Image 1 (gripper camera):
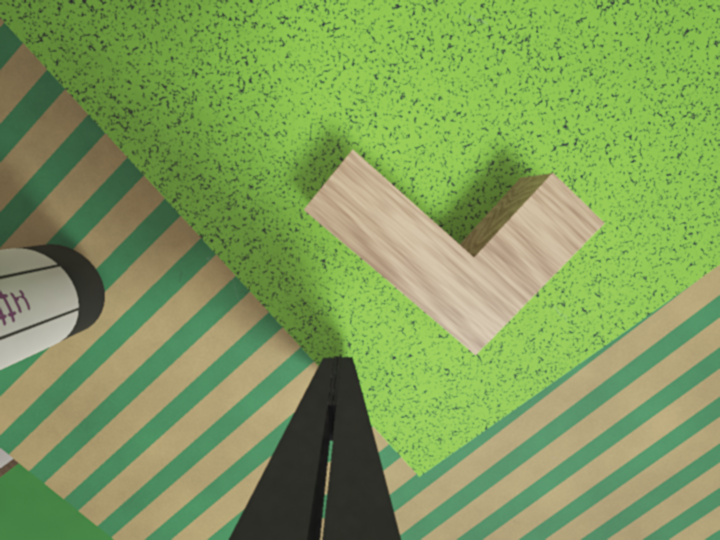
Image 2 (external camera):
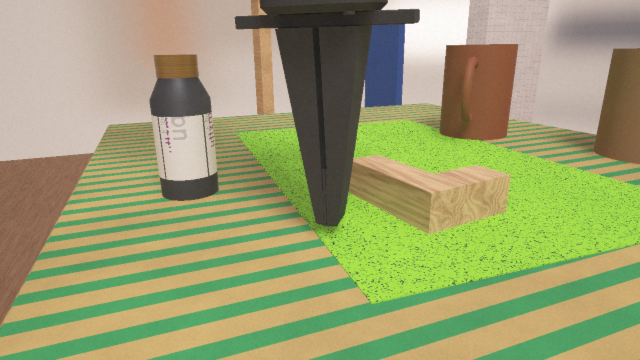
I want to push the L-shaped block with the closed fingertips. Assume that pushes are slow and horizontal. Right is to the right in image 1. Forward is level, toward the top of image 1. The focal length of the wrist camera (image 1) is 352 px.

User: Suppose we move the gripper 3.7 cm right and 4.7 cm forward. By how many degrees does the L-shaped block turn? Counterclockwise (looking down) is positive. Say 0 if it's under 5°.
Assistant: 0
